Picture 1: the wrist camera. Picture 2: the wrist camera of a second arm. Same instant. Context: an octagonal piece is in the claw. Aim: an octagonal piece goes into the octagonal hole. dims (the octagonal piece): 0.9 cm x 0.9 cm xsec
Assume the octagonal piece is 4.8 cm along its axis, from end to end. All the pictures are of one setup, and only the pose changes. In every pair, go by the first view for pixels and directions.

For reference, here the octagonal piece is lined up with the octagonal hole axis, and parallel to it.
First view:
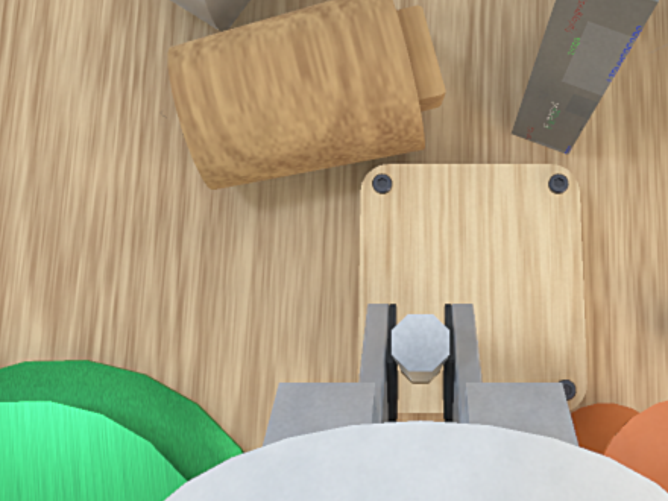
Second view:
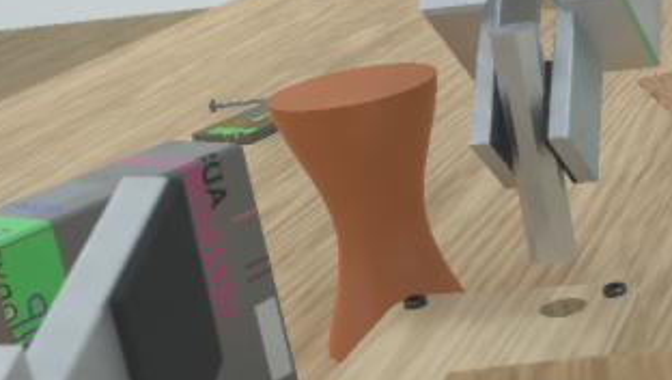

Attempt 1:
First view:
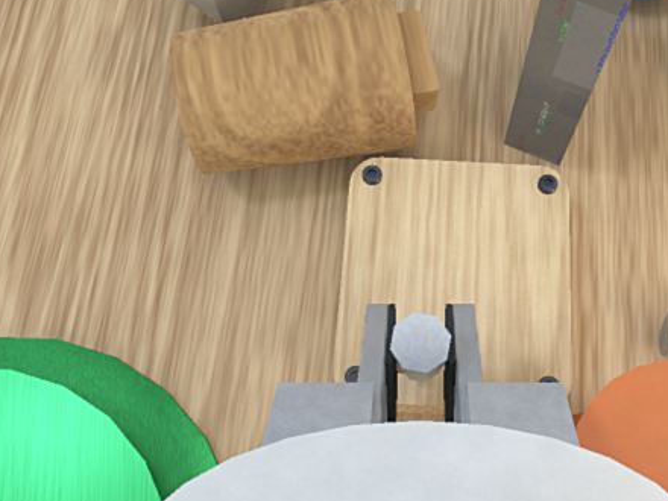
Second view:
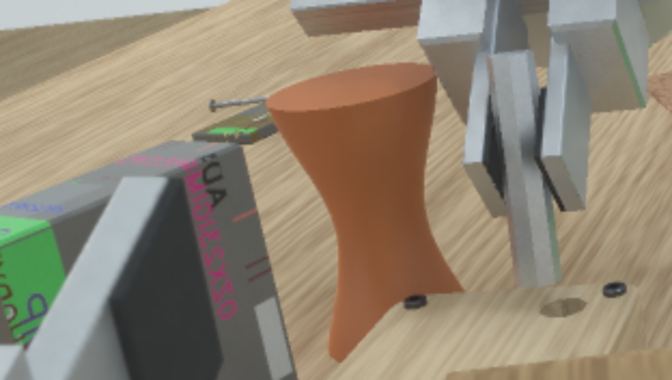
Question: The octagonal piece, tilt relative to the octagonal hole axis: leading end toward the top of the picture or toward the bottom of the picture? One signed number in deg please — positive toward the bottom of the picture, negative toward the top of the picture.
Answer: -7.9
